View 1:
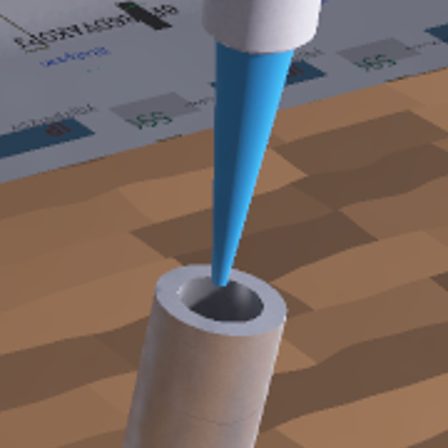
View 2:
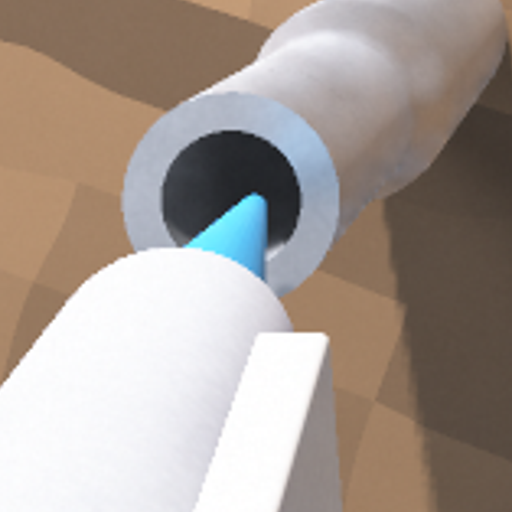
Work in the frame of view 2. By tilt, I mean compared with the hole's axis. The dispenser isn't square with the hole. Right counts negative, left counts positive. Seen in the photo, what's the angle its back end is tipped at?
-7°
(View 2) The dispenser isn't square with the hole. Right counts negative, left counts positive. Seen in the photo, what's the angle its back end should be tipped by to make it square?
7°
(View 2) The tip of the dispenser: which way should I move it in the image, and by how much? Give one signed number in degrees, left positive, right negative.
-7°
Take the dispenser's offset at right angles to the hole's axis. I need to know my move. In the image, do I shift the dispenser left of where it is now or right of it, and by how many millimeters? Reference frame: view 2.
Left of it, 3 mm
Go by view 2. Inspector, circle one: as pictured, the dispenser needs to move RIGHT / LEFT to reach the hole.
Left
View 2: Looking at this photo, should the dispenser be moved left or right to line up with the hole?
It should be moved left.
